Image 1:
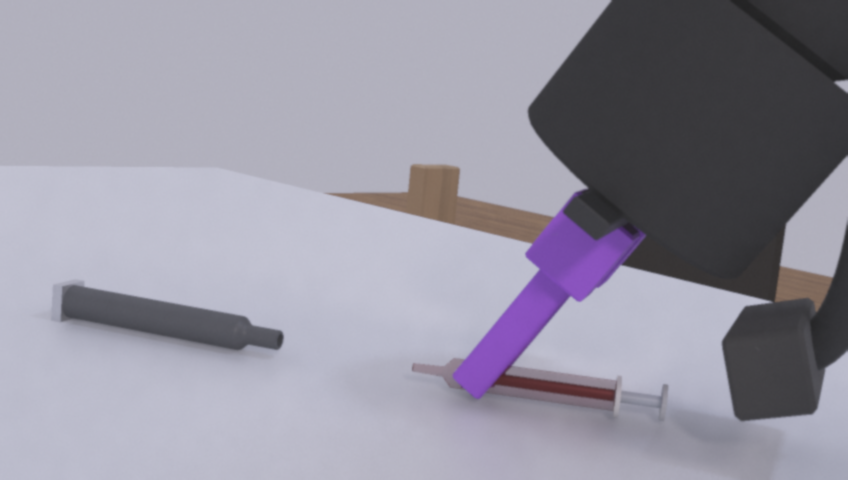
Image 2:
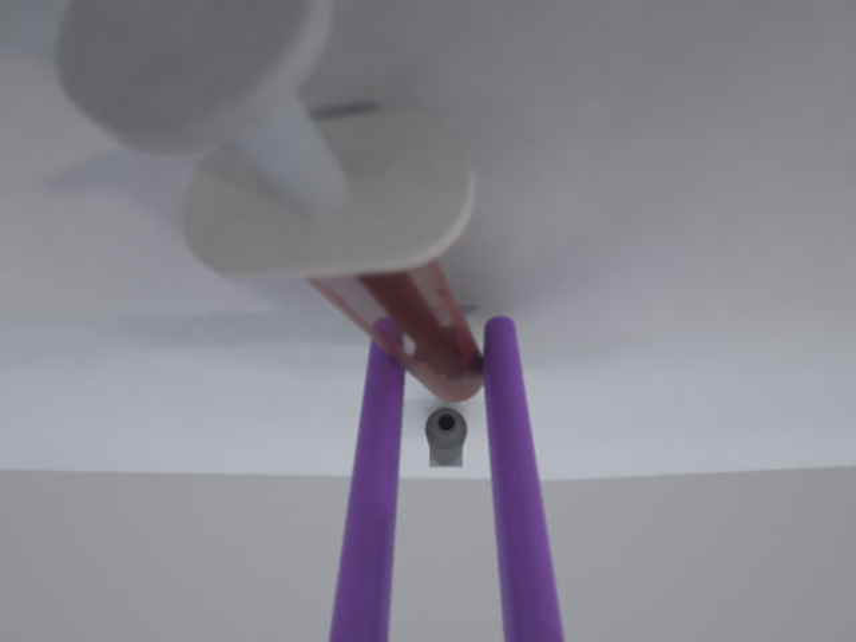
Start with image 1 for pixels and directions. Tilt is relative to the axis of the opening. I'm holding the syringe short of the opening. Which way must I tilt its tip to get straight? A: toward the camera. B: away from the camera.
B

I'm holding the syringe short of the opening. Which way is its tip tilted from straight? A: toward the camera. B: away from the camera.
A

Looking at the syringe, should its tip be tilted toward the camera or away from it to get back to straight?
away

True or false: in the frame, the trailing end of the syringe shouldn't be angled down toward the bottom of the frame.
False

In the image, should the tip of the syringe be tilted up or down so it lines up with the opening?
up

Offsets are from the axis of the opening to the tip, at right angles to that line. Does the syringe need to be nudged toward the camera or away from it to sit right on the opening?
Away from it

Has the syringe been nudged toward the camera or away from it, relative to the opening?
Toward it
